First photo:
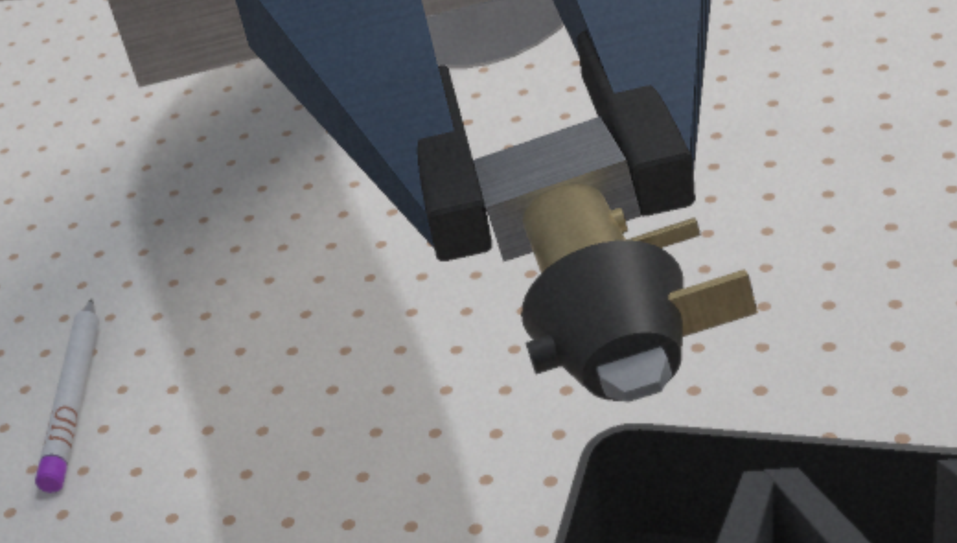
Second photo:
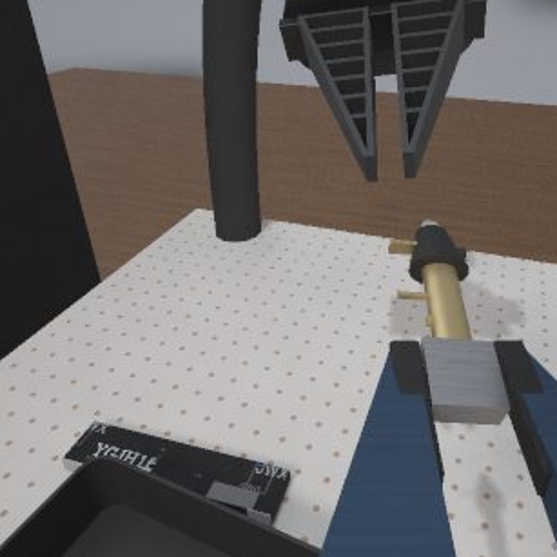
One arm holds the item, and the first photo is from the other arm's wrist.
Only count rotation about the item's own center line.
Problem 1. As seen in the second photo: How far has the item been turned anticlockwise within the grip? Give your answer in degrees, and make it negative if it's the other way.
-6

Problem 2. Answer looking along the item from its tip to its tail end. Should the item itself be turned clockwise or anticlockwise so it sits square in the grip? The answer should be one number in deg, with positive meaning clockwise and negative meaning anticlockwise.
6
